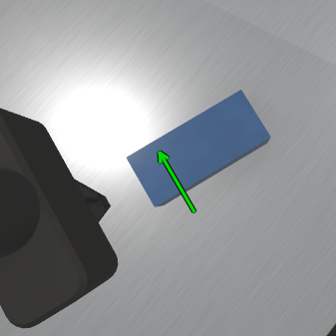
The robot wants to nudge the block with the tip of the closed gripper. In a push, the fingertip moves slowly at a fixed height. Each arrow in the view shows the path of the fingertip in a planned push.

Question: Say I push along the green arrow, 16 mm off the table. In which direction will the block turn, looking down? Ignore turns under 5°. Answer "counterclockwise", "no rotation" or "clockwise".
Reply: clockwise
